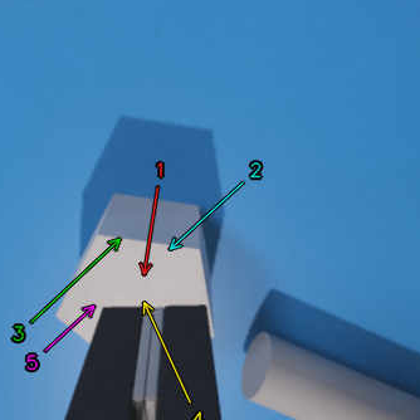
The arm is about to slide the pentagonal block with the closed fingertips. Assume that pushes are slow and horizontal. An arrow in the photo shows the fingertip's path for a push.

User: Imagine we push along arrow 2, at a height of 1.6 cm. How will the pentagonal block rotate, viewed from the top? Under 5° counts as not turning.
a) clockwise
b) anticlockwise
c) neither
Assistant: c
